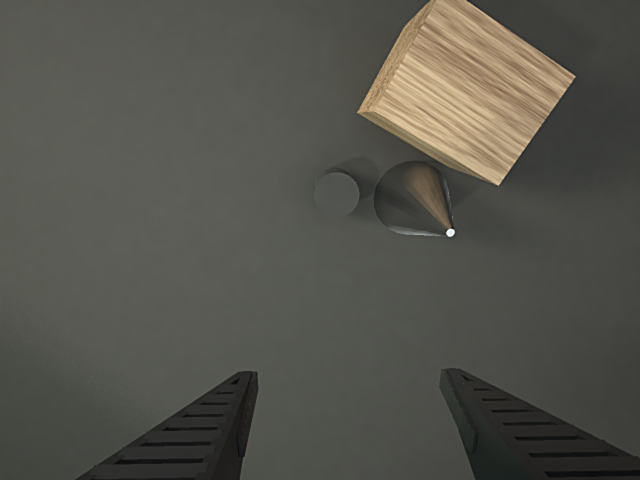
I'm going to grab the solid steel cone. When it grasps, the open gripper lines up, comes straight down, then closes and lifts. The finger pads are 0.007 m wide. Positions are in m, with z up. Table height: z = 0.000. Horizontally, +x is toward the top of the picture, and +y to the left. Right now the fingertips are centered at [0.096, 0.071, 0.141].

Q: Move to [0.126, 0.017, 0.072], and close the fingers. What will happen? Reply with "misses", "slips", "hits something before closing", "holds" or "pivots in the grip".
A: holds

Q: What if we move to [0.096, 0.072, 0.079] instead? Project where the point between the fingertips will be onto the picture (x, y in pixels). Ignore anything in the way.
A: [334, 291]

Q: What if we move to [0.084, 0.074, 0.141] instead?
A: [337, 409]

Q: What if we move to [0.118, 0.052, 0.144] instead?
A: [415, 324]
